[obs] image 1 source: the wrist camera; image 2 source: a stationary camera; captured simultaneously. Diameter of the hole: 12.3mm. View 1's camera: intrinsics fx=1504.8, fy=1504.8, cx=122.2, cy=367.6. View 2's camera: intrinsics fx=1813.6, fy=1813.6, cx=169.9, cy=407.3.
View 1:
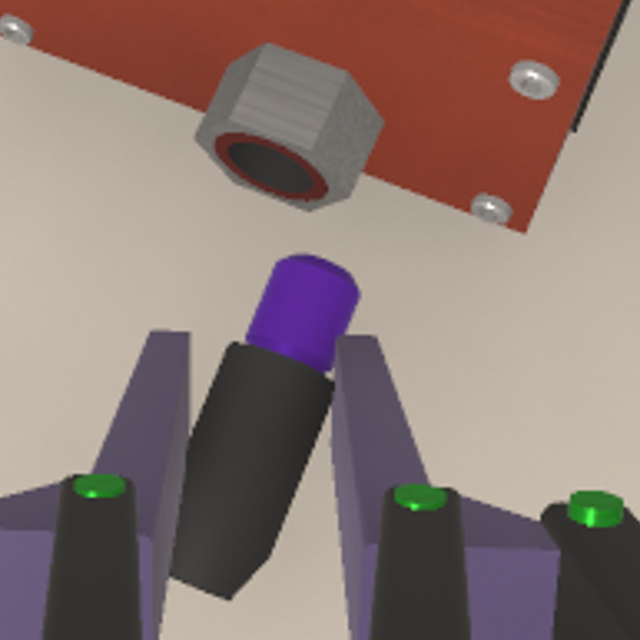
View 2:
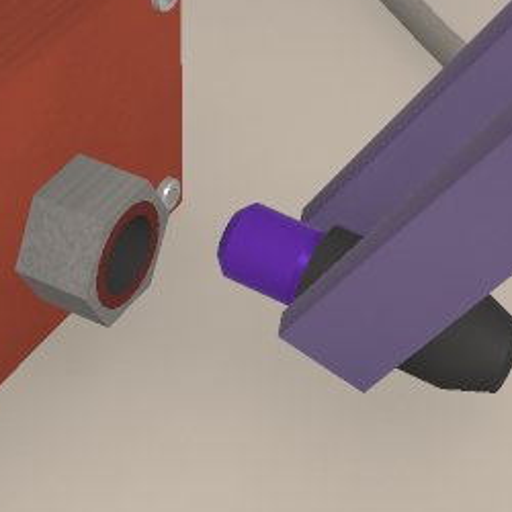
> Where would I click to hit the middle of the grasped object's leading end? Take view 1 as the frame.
x=323, y=267
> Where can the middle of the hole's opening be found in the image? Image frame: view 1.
x=270, y=167
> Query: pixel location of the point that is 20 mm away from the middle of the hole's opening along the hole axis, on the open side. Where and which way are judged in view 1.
x=207, y=299
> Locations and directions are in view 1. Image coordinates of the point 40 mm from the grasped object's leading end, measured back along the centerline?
x=205, y=556
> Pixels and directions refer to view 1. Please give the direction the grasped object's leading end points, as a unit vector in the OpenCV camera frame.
[0.39, -0.91, 0.14]
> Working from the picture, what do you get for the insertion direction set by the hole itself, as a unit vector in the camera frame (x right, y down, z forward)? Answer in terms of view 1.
[0.43, -0.87, 0.23]
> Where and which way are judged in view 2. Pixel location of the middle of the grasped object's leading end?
x=231, y=235
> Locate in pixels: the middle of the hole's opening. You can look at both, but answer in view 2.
x=128, y=255
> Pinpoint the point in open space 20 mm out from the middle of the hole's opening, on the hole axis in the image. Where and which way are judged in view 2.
x=249, y=304
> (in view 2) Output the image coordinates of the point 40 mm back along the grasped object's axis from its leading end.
x=484, y=349
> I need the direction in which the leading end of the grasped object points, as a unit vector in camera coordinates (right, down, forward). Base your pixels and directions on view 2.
[-0.86, -0.42, 0.29]
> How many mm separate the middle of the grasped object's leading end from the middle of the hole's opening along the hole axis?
10 mm
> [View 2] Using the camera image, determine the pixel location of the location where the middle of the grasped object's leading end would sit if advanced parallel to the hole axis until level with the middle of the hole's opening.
x=172, y=212
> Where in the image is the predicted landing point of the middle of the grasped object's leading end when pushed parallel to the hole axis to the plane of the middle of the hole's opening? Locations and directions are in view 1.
x=353, y=200
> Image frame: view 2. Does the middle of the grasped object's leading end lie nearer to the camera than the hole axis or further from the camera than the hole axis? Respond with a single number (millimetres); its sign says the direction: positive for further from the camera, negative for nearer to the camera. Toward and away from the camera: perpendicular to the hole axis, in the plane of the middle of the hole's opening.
9
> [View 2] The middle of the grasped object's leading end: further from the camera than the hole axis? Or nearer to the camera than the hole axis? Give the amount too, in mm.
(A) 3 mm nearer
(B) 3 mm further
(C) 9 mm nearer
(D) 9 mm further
D
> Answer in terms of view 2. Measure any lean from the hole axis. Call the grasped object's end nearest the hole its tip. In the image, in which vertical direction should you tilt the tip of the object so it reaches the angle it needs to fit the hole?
Down
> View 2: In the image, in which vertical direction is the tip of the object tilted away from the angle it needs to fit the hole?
Up
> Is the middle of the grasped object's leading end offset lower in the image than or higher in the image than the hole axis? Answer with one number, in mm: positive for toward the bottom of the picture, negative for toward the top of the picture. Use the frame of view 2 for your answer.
-8
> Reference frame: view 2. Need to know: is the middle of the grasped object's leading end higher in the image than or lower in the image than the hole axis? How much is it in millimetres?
Higher, 8 mm
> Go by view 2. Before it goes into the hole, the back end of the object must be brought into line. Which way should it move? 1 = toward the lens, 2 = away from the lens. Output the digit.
1
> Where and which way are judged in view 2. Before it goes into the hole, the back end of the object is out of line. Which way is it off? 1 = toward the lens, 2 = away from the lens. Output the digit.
2
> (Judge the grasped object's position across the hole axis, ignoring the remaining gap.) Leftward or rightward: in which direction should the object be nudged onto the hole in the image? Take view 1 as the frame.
Leftward
